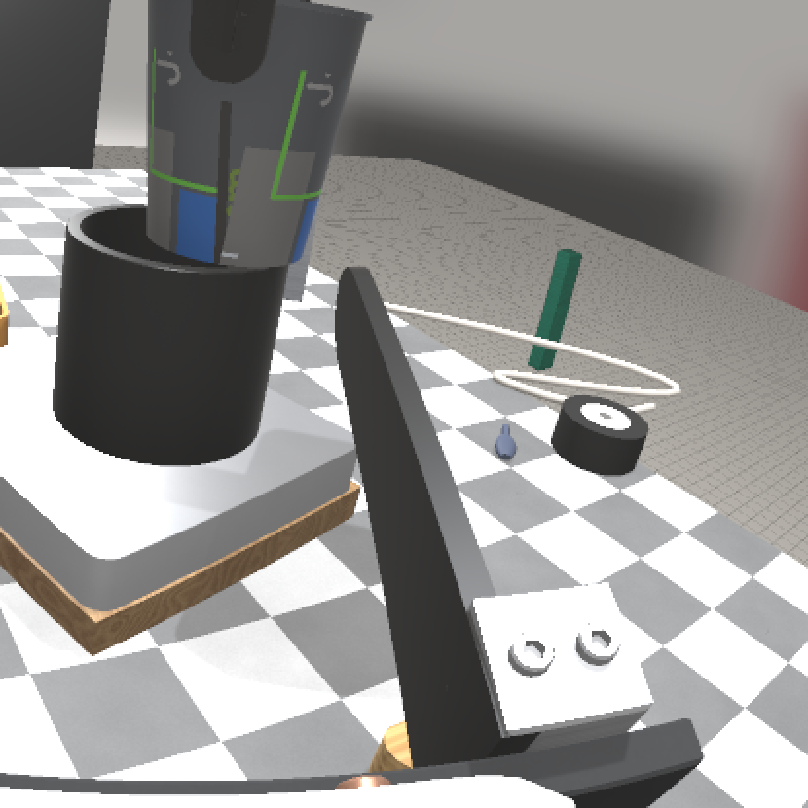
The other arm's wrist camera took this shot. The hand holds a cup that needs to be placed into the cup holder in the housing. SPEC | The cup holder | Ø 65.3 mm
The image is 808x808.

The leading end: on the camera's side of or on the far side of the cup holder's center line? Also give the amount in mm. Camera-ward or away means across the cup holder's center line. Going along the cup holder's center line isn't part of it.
Unclear from this view: probably between 7 mm to the camera's side and 3 mm to the far side. I'd look again from closer, or from another side.
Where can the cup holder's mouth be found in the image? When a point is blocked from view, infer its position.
(179, 234)
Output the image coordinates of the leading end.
(225, 241)
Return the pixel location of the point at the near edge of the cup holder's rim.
(172, 264)
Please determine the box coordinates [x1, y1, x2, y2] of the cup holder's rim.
[80, 207, 277, 267]
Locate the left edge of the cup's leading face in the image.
(147, 230)
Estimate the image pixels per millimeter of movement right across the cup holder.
3.0
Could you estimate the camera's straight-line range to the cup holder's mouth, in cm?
26.8 cm
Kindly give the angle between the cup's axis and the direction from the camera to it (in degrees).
74
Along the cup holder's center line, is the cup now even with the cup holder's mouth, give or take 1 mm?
yes
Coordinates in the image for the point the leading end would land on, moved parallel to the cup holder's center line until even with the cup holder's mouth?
(225, 241)
